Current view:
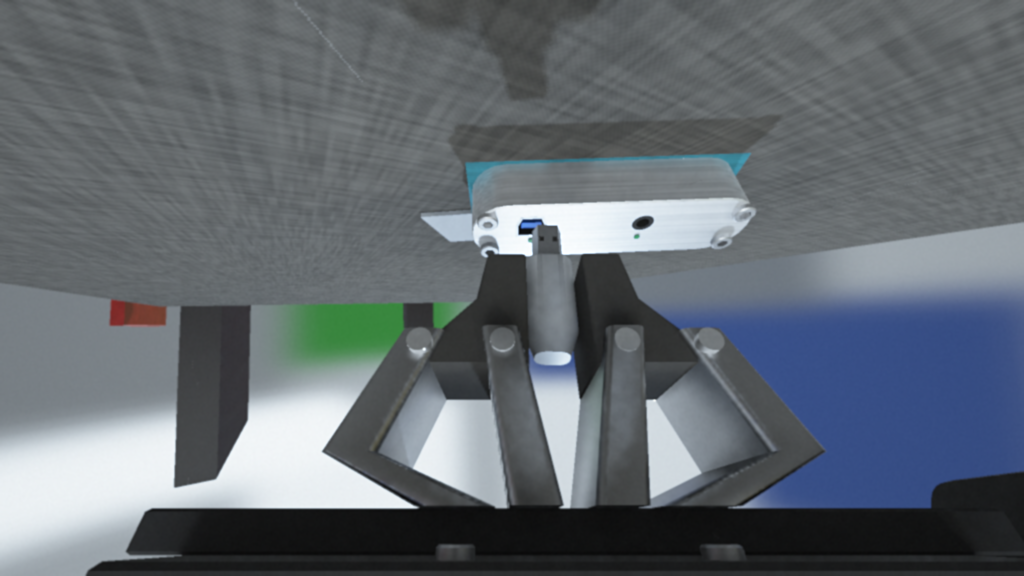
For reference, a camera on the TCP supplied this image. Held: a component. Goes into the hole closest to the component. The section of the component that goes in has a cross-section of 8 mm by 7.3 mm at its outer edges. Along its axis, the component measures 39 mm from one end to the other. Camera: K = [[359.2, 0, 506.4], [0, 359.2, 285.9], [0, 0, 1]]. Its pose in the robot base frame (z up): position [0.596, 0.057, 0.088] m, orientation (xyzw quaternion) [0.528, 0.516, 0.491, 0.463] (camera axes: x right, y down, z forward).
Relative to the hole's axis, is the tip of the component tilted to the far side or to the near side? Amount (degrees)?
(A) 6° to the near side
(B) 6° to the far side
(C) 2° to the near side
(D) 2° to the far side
B

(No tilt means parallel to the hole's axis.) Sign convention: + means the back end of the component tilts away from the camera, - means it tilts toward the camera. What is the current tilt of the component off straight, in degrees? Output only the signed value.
-6

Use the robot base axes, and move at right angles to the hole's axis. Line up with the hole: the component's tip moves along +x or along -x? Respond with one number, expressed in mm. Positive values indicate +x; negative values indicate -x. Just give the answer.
8.0

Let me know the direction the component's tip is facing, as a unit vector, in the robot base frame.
[0.53, 0.08, -0.85]

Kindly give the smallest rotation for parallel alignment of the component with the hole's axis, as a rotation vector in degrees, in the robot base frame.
[-4, 5, -2]

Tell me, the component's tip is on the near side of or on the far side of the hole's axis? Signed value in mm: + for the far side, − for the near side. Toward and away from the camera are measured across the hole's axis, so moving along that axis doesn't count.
-8.4

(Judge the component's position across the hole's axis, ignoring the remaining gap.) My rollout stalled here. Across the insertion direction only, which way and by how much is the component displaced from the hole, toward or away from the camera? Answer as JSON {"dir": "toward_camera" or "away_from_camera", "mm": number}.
{"dir": "toward_camera", "mm": 8.4}

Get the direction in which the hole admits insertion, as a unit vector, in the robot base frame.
[0.45, 0.00, -0.89]

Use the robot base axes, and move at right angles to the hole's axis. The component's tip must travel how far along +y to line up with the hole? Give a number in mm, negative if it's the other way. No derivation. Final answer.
-2.9

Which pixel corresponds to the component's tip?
(546, 233)

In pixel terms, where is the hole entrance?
(531, 227)

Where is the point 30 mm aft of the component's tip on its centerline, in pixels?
(550, 324)

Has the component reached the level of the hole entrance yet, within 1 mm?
No

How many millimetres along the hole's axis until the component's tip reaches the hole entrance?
10.3 mm

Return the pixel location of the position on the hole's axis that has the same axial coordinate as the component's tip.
(534, 252)

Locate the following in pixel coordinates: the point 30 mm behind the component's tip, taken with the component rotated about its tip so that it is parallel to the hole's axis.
(558, 329)

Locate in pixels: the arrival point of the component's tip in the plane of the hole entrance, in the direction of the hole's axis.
(542, 207)

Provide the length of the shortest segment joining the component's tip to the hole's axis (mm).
9.4 mm

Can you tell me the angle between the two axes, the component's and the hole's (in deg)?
7°
